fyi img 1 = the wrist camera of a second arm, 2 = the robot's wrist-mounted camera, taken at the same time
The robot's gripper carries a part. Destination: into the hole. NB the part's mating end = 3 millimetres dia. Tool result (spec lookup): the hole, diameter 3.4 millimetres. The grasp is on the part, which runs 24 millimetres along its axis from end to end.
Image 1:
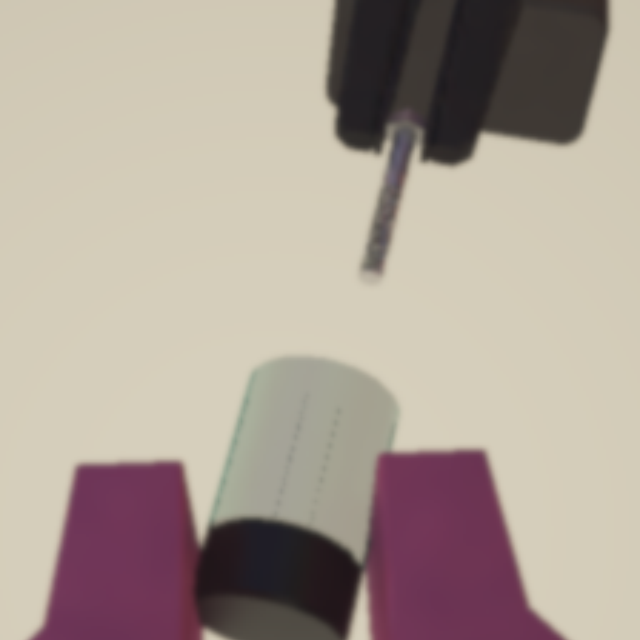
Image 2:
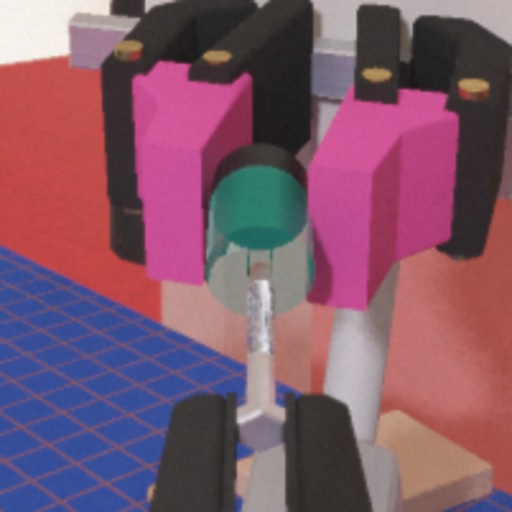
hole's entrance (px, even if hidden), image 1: (323, 400)
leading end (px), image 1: (369, 278)
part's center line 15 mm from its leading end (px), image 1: (394, 179)
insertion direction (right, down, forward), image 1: [-0.23, 0.89, -0.40]
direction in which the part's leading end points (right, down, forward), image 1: [-0.23, 0.89, -0.39]
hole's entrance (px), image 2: (259, 272)
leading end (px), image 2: (260, 289)
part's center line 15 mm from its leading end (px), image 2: (260, 373)
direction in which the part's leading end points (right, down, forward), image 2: [0.00, -0.44, 0.90]
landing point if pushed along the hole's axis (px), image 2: (260, 176)
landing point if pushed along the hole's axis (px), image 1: (322, 472)

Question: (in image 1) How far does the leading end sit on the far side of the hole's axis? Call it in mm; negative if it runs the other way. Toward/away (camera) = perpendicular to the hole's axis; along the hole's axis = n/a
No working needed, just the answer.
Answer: 15

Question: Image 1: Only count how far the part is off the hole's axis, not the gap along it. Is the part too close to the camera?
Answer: No.

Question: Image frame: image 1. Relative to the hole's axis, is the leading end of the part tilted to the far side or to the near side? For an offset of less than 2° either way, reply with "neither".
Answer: neither
